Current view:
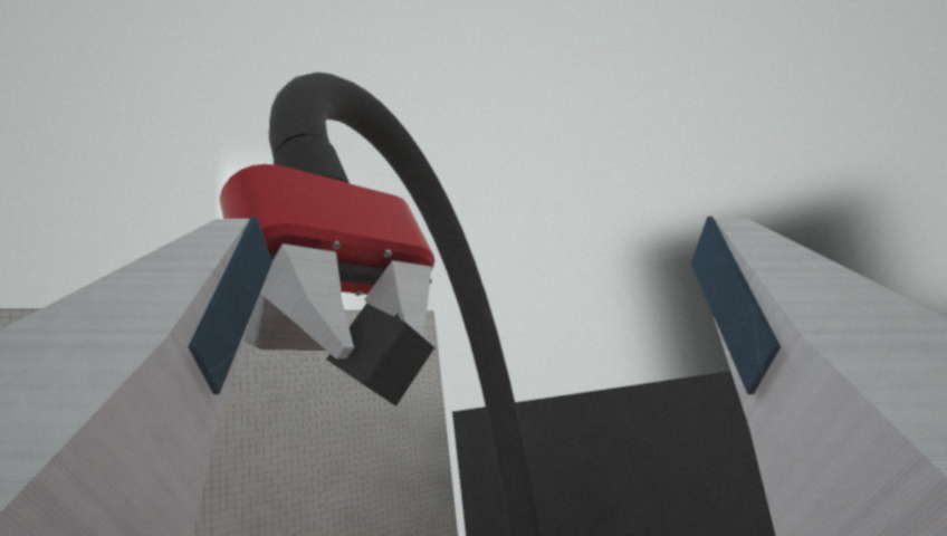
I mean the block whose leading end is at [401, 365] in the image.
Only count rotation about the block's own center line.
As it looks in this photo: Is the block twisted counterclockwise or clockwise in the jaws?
Clockwise

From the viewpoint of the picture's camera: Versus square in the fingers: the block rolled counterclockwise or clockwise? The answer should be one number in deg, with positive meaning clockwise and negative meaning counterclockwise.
+28

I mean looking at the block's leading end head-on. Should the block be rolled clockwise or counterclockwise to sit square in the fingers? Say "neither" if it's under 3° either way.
Counterclockwise
